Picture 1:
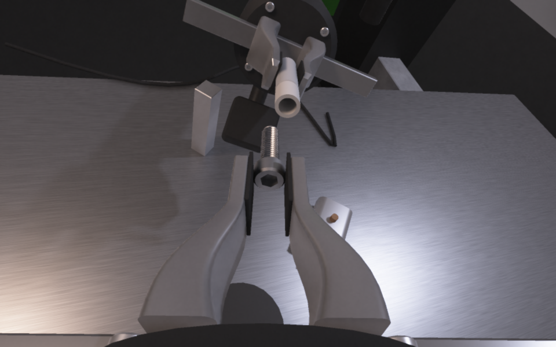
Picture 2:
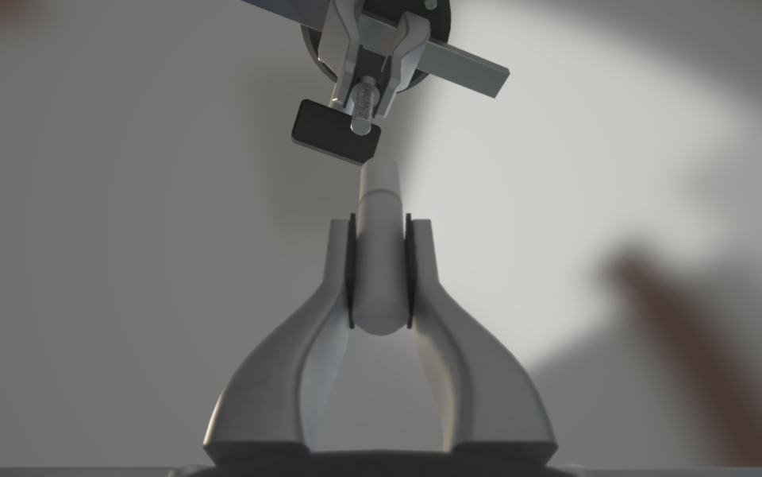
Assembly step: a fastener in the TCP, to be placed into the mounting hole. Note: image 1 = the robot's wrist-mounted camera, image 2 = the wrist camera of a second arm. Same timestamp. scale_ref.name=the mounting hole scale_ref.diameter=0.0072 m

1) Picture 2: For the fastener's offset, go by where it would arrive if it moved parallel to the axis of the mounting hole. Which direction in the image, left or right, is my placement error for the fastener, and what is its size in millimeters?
Left, 6.0 mm

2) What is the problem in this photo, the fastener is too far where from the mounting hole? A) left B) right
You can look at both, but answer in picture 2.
A

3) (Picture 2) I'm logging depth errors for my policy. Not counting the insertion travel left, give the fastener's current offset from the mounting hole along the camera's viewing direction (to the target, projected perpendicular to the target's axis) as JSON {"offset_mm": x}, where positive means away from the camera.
{"offset_mm": -1.4}

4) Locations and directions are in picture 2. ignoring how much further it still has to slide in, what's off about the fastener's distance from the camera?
it's too close

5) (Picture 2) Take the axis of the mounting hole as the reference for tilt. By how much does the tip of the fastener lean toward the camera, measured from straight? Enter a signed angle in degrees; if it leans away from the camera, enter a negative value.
-5°

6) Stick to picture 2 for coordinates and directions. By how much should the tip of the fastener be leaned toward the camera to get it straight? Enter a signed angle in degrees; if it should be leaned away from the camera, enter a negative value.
5°

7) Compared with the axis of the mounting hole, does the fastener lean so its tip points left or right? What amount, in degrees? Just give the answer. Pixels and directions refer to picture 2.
Left, 3°

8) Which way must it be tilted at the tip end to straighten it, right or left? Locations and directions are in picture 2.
right
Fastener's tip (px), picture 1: [270, 132]
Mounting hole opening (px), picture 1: [287, 106]
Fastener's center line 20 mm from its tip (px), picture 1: [269, 173]
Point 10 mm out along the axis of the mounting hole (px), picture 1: [287, 118]
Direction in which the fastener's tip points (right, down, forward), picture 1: [0.00, -0.68, 0.73]
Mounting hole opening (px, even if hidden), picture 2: [380, 173]
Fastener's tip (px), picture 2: [360, 127]
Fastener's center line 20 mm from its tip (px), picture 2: [365, 93]
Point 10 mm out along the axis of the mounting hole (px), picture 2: [380, 152]
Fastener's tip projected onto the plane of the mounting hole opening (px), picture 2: [357, 167]
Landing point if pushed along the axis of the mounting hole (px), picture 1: [272, 104]
